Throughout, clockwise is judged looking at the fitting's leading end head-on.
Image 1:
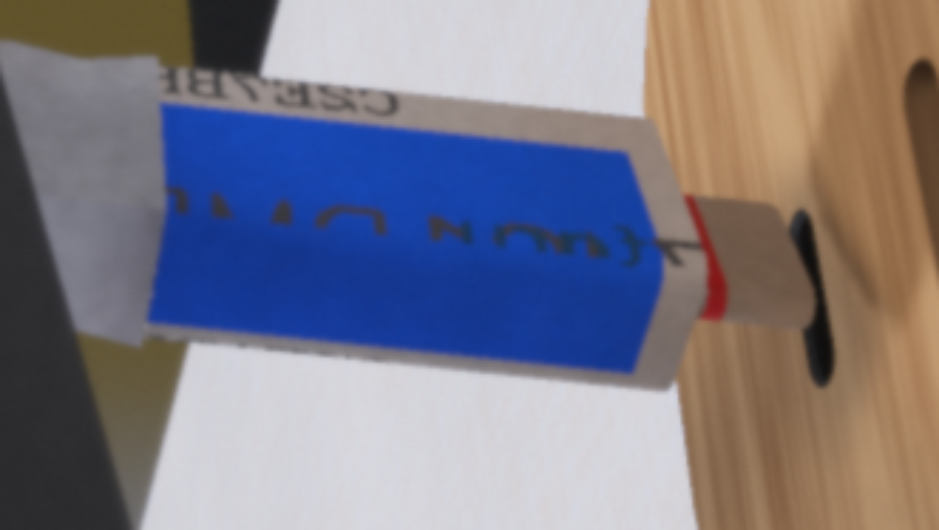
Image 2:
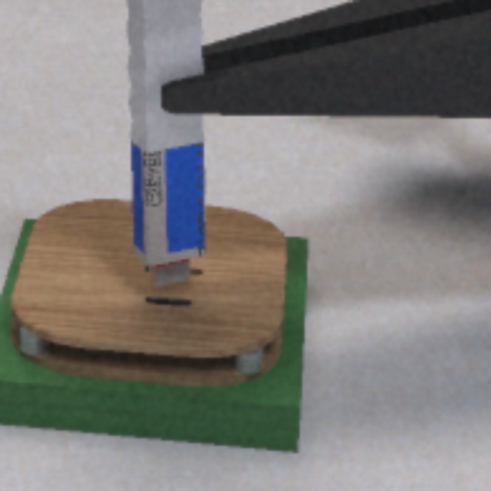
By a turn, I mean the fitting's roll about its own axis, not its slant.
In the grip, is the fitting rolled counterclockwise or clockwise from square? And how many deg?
0 degrees
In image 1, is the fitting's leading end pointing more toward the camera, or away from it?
Away
